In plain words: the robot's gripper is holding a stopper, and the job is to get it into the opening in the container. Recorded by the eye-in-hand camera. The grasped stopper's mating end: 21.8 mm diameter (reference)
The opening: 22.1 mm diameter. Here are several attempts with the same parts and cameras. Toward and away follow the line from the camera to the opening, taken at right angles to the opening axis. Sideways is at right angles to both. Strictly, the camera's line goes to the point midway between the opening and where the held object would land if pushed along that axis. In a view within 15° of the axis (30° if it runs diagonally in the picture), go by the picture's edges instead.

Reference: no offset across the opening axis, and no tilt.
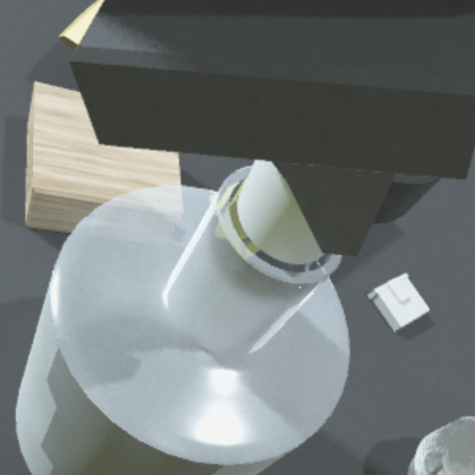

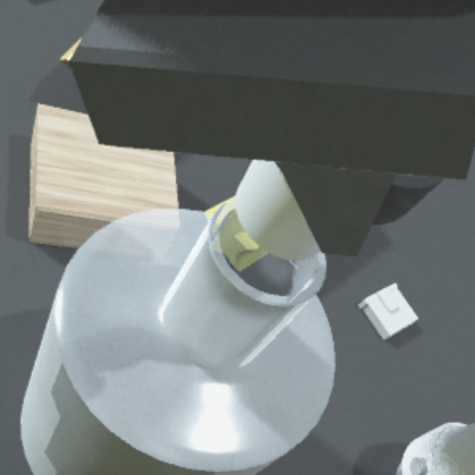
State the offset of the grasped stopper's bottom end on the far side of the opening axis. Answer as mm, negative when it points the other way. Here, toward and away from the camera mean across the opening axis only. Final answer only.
-2.3
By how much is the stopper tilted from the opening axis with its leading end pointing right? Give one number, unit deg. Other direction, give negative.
-2.6
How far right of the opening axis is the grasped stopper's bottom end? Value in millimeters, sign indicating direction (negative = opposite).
-1.8
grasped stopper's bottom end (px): (282, 215)
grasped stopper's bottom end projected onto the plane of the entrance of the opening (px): (257, 249)

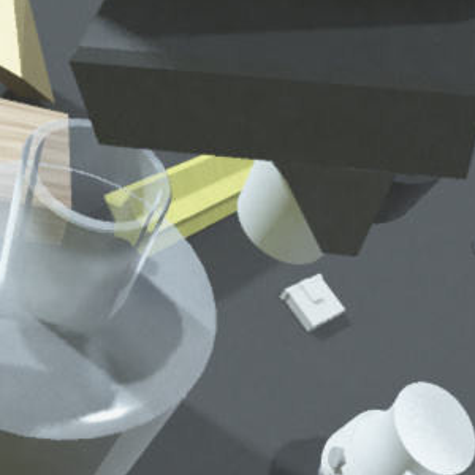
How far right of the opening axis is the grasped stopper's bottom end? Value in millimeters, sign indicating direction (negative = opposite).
+32.8
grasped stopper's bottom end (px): (285, 220)
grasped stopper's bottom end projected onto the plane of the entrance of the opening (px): (267, 246)
